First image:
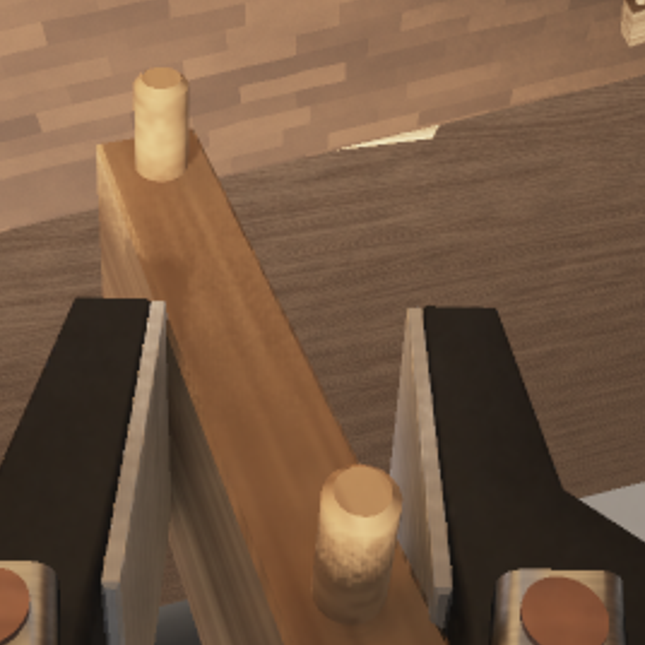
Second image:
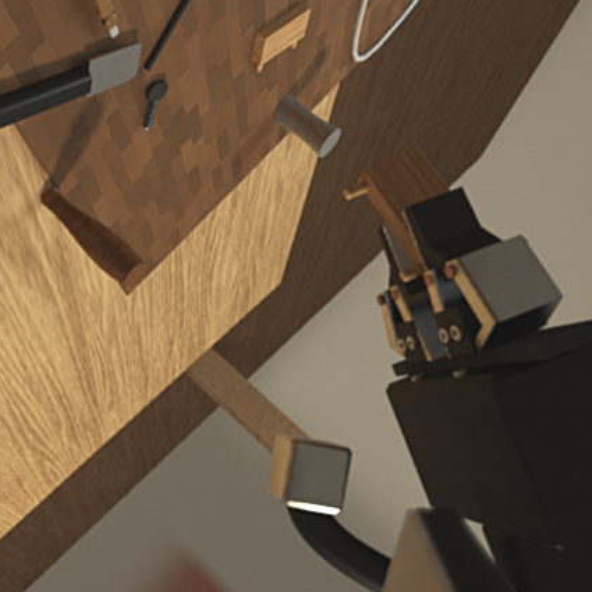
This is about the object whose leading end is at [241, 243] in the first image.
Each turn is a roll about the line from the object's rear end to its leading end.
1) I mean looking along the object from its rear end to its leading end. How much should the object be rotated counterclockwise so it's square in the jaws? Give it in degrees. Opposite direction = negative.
21
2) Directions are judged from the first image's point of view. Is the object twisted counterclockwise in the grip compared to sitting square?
yes
